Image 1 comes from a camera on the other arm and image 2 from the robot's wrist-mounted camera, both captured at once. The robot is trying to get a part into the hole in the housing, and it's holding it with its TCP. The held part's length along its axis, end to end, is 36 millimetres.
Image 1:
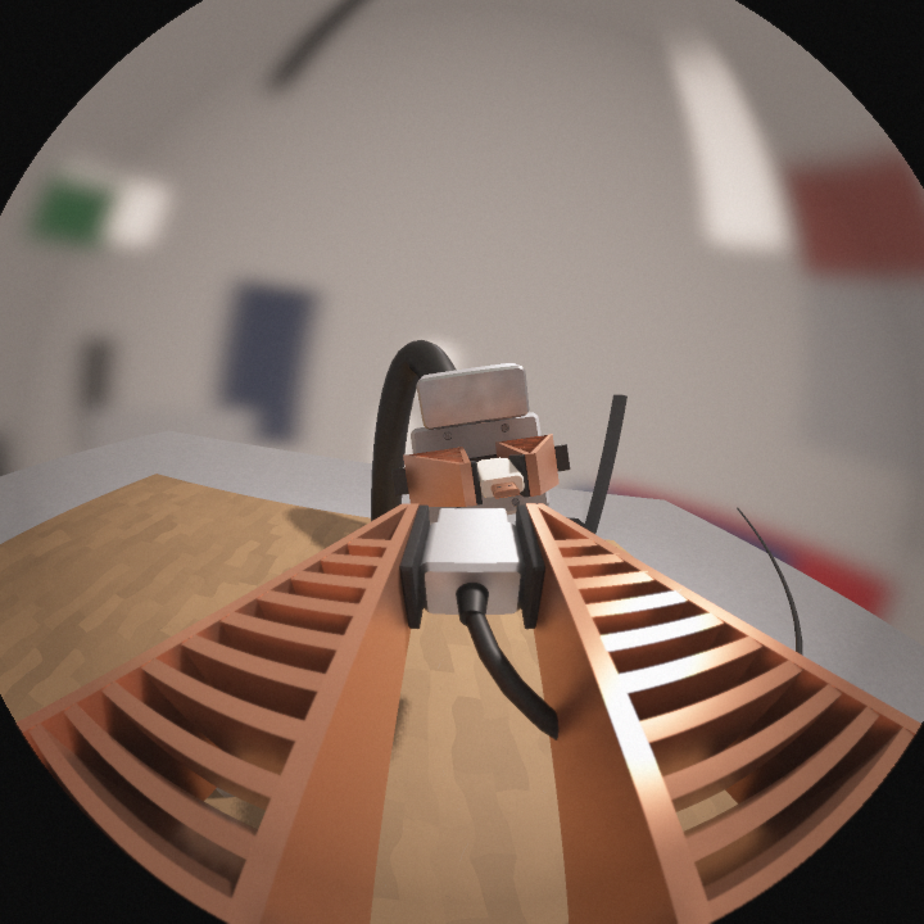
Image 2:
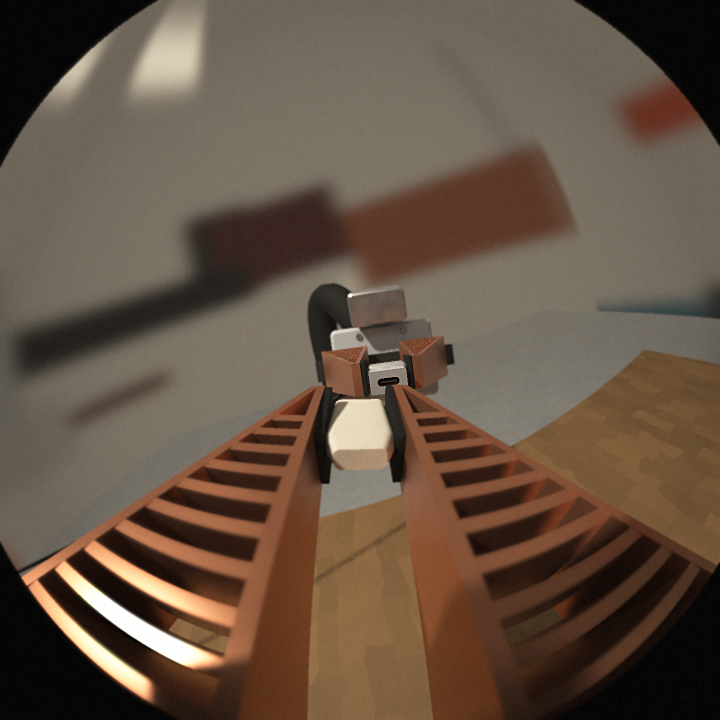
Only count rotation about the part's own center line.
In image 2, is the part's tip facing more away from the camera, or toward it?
Away
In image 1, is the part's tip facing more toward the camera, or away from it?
Toward
